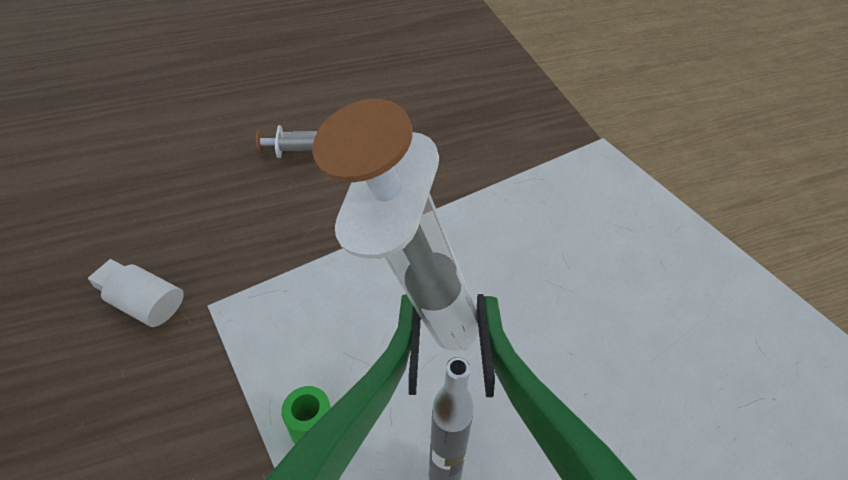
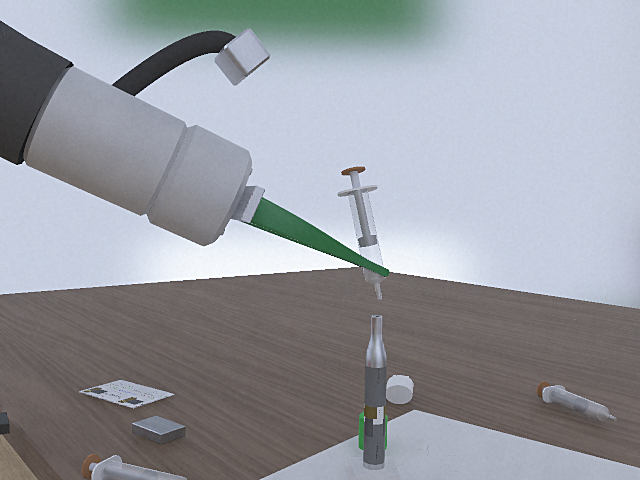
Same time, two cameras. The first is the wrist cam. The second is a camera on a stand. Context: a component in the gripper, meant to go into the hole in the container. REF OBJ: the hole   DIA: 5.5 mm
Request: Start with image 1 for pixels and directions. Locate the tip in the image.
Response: (464, 345)
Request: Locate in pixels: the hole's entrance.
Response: (458, 367)
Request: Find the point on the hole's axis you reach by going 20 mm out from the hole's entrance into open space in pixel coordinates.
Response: (462, 335)
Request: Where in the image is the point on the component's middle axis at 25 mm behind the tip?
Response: (448, 311)
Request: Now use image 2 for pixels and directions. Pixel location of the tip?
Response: (379, 299)
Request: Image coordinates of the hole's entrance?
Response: (376, 316)
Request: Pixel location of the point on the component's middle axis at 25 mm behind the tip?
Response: (372, 265)
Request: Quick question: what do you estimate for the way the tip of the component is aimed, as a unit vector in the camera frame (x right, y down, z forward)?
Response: [0.19, 0.97, -0.13]
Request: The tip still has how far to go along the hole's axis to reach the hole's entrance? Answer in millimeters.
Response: 11.9 mm
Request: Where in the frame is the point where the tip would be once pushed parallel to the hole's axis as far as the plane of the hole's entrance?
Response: (379, 316)
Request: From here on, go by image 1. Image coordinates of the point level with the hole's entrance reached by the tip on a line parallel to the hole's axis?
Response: (462, 363)
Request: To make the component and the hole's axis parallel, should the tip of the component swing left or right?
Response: left
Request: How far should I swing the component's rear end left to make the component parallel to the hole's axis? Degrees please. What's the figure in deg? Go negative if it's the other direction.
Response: -14
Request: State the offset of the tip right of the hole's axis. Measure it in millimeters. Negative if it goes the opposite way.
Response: 1.2
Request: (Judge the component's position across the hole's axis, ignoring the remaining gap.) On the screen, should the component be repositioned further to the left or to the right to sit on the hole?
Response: It should be repositioned further to the left.
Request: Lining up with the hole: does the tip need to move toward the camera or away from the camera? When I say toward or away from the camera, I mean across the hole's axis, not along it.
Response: toward
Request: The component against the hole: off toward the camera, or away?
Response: away
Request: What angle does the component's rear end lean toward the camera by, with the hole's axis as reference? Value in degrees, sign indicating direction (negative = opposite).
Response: 10
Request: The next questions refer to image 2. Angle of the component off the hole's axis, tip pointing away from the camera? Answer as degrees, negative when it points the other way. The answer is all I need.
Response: -11
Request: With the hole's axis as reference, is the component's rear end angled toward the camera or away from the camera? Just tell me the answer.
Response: away
